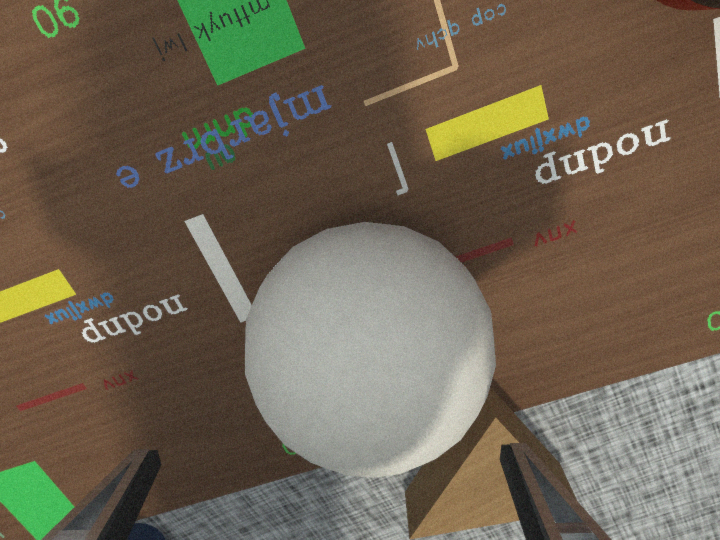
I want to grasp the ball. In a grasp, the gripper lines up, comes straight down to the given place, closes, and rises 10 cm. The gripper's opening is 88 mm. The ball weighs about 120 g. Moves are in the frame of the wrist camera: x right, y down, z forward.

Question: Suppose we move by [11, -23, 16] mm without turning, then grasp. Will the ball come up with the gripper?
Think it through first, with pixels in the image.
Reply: Open fingertips: [219, 357] and [522, 352]
Their height above the table: 40 mm
Way in: clear.
The fingers overlap it by 32 mm from their tips.
Width at the pads: 71 mm
Once gripped, the pads press on it about 10° from head-on.
Weight: about 120 g
Center of mass: [369, 345], 1 mm horizontally from the middle of where it's gripped
The pads can hold that.
Answer: Yes

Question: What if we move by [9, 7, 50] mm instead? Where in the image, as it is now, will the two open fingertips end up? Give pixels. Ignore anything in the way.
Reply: [241, 425] and [487, 421]

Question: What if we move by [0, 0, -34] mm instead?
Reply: [91, 520] and [548, 513]

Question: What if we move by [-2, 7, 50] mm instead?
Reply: [210, 425] and [457, 421]
